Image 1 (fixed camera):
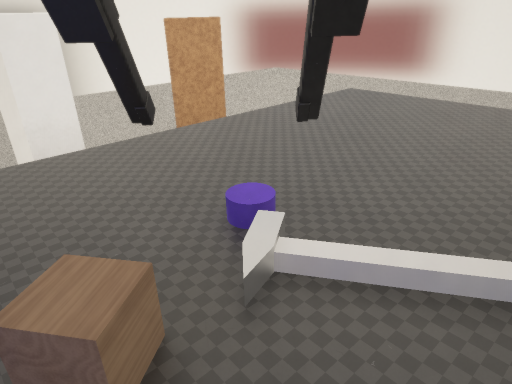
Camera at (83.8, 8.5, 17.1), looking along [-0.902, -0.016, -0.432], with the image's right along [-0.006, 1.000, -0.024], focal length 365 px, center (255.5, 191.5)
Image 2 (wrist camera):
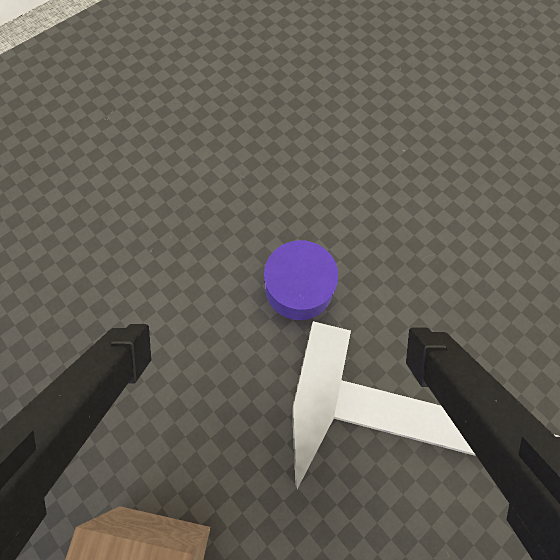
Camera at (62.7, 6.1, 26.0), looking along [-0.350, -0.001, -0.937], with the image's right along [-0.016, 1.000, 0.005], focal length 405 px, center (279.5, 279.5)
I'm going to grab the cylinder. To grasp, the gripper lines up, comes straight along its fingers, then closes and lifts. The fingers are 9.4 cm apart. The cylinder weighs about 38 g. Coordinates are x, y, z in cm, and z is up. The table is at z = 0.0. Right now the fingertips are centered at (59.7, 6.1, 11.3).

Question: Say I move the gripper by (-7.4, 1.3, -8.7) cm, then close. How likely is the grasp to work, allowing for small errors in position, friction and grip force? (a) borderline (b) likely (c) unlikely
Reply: a

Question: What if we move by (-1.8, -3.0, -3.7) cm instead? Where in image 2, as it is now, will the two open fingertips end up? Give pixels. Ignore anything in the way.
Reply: (114, 319) and (314, 322)

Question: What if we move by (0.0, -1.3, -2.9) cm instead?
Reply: (139, 355) and (356, 358)

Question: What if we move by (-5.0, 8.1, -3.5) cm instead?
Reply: (349, 259) and (541, 261)
